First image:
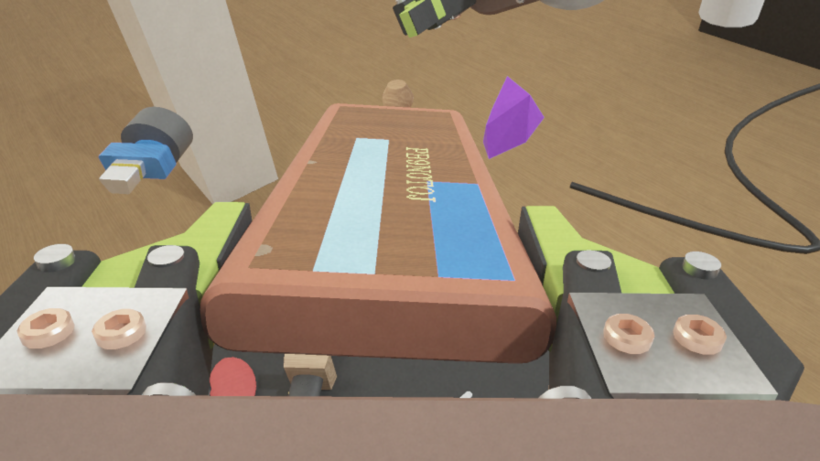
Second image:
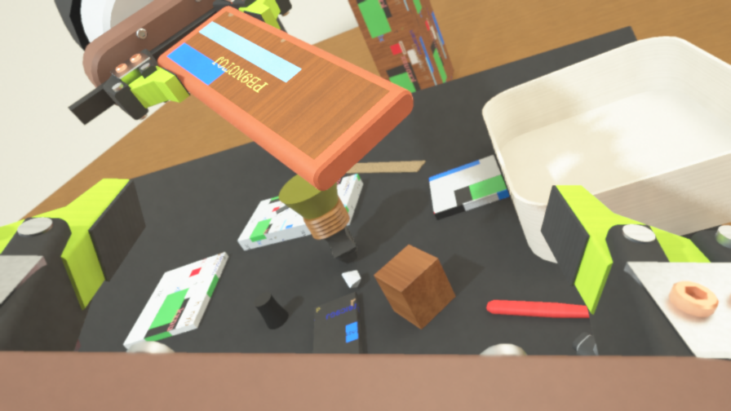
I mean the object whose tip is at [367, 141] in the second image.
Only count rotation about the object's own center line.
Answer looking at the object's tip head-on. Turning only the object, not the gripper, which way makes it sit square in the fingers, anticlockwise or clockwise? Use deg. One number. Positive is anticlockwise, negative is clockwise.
-2

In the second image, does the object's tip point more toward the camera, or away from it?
toward

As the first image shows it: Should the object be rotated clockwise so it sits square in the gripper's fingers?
no

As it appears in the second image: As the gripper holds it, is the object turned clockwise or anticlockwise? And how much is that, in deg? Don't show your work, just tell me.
anticlockwise, 2°

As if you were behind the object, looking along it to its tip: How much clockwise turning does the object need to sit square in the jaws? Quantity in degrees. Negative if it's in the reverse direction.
-2
